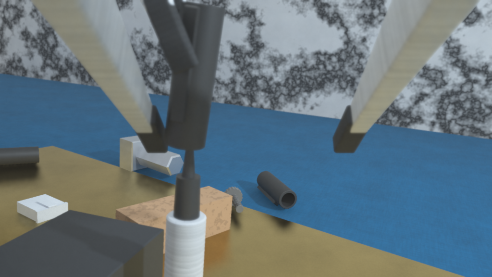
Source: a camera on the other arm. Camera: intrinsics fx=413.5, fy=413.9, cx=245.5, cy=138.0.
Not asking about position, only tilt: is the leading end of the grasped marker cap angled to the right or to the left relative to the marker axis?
left

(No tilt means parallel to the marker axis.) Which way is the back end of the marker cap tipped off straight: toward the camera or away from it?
The back end is tipped toward the camera.

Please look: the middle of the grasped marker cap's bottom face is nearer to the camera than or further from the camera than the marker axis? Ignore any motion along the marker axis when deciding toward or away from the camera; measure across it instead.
nearer

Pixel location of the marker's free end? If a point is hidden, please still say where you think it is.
(189, 148)

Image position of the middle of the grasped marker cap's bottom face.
(184, 144)

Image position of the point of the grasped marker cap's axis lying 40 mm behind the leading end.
(199, 33)

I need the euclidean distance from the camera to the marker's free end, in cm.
16.0 cm

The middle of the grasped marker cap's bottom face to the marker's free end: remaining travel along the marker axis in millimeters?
3.2 mm

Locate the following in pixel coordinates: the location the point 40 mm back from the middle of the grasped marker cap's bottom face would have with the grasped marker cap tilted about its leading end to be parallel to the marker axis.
(189, 32)

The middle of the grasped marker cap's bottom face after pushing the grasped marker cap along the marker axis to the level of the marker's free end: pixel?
(184, 152)

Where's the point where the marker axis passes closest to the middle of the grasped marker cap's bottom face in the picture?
(190, 140)
